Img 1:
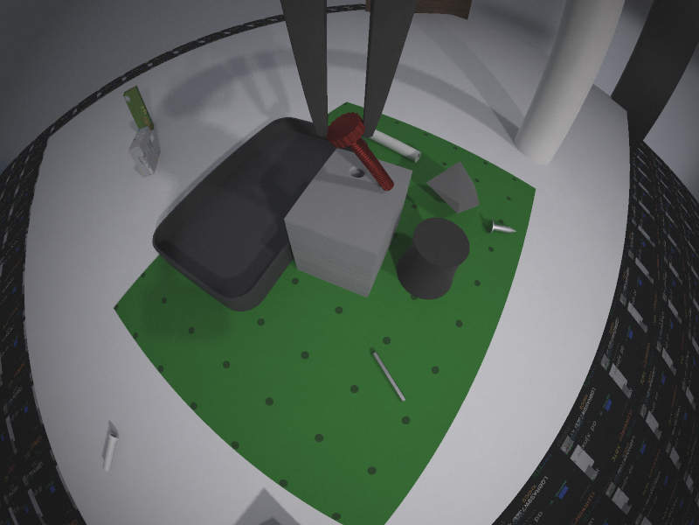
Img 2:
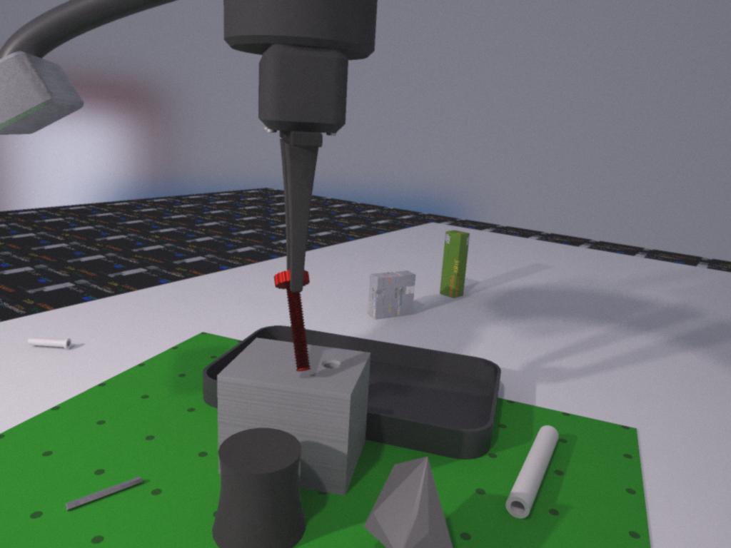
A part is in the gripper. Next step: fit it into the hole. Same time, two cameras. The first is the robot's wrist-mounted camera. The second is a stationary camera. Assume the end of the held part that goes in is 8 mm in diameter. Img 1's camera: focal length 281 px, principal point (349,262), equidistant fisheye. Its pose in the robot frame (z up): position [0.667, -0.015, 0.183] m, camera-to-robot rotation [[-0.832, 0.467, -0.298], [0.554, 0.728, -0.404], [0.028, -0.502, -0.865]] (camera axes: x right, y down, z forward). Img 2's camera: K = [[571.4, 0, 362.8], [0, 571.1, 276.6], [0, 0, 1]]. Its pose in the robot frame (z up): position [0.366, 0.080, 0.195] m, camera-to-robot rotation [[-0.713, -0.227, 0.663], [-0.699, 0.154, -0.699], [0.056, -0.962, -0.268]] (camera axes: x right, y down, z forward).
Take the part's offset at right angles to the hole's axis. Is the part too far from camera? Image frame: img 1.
No
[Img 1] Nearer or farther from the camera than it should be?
nearer
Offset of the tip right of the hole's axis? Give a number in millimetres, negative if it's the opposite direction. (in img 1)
20
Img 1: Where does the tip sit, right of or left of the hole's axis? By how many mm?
right, 20 mm
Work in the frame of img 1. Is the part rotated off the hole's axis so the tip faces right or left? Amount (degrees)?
right, 30.8 degrees
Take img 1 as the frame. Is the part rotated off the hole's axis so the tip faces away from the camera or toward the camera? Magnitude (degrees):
away, 11.1 degrees
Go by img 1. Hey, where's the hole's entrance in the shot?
(357,171)
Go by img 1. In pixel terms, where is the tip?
(388,185)
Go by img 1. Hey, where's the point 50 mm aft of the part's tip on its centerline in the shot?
(345,129)
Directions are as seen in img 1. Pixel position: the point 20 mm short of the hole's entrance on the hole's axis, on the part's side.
(359,147)
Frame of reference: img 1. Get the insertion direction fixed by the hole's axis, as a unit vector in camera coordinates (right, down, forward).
[-0.03, 0.50, 0.86]
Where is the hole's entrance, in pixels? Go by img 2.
(331,364)
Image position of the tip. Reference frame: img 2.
(303,370)
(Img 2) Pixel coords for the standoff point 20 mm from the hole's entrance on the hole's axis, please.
(333,331)
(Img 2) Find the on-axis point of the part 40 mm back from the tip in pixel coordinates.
(294,297)
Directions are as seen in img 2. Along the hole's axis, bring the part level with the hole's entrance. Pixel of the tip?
(303,379)
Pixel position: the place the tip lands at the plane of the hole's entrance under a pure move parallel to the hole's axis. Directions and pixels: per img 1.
(387,192)
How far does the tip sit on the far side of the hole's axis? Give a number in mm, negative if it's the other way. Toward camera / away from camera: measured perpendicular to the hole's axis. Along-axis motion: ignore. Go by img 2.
-20
